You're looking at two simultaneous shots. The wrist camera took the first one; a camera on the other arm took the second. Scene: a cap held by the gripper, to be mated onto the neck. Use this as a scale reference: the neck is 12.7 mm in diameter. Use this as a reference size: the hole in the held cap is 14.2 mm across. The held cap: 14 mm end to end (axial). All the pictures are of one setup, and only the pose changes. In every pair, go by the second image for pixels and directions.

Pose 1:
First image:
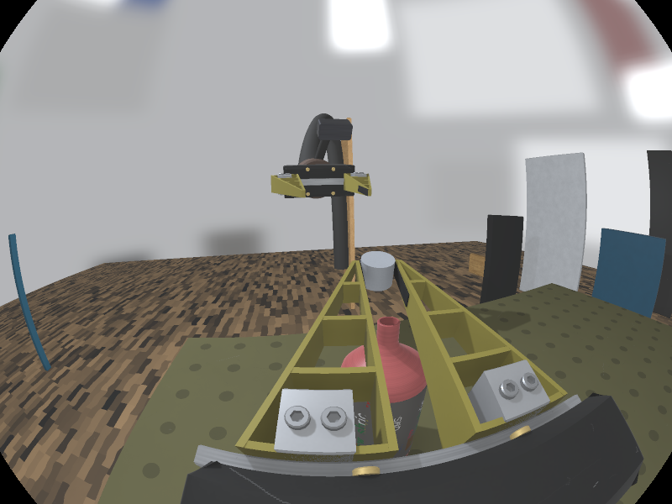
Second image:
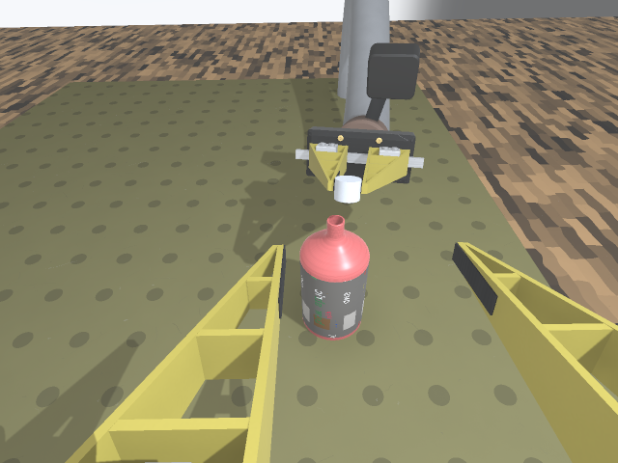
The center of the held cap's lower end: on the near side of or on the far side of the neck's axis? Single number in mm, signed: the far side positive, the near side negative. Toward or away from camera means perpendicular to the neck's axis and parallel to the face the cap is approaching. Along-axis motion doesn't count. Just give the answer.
-4.3

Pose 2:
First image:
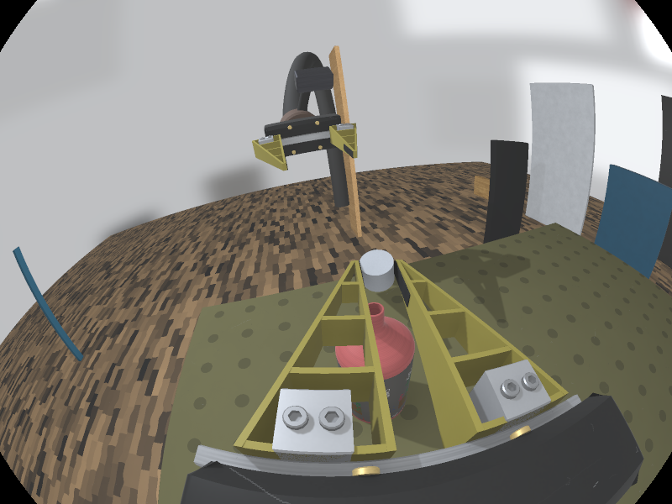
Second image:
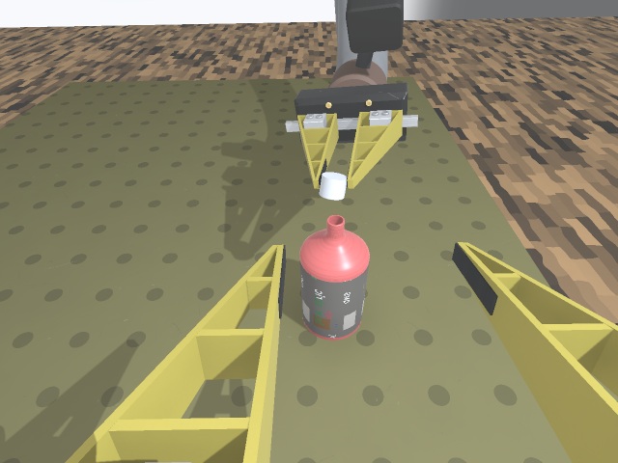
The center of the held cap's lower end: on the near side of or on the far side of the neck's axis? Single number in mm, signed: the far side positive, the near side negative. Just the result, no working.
0.3
